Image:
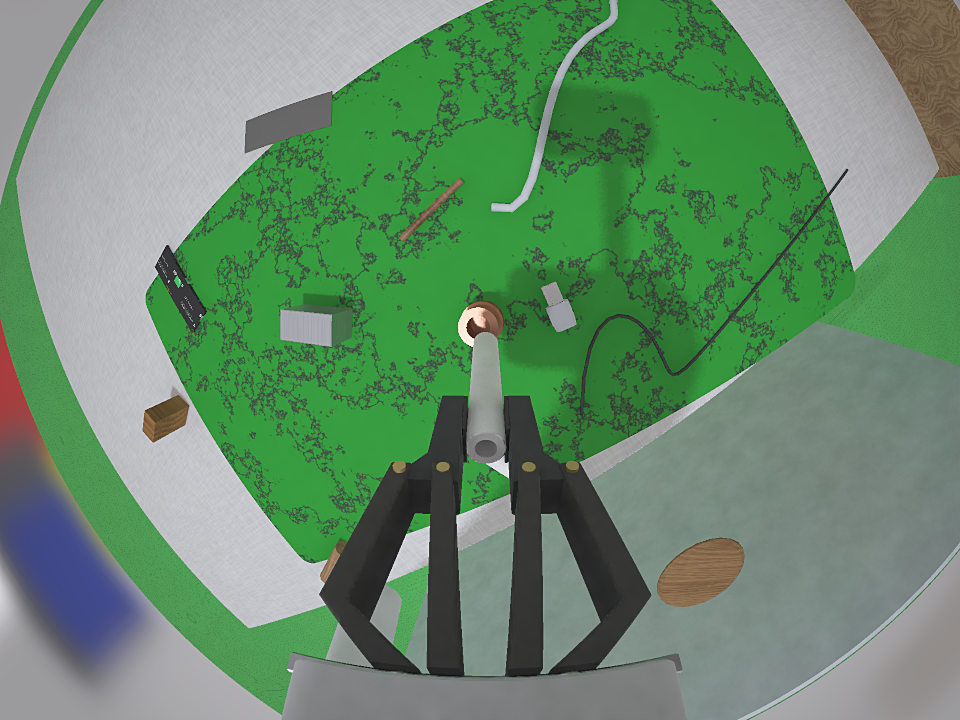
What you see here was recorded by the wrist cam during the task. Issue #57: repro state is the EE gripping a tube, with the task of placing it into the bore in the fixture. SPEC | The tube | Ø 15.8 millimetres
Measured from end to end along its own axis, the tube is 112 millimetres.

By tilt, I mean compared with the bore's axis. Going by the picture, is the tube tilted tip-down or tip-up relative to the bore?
tip-up

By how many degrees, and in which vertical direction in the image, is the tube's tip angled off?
9.9° up

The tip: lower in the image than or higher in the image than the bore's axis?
lower

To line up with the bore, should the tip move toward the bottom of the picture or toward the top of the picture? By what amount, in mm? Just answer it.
8 mm up

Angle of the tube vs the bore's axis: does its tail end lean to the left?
no

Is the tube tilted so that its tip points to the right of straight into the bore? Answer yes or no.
no
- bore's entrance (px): [478, 327]
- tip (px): [485, 343]
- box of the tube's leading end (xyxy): [473, 332, 497, 354]
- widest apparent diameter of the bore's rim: 24 px
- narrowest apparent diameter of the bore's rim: 23 px
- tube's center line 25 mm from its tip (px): [485, 358]
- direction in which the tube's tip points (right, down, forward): [0.01, -0.40, 0.91]
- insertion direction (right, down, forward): [0.12, -0.24, 0.96]
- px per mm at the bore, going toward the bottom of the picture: 1.5
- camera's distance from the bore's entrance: 25.8 cm
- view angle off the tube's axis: 21.4°
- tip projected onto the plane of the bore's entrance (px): [487, 340]
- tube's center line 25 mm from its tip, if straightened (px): [481, 351]
